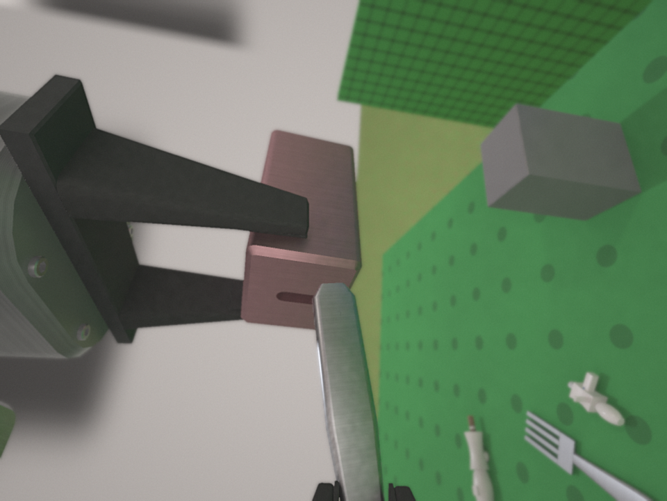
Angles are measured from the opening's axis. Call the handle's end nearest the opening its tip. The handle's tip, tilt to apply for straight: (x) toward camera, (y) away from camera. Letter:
y
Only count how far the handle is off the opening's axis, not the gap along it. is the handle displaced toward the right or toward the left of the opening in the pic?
toward the right
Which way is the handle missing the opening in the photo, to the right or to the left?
It's missing it to the right.
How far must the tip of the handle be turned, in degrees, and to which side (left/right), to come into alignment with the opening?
8 degrees, right
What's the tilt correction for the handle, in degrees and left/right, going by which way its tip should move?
8° right
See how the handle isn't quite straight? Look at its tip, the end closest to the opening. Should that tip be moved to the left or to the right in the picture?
Right
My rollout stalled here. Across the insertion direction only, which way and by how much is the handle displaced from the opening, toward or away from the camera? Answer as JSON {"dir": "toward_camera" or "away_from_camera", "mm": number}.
{"dir": "toward_camera", "mm": 16}
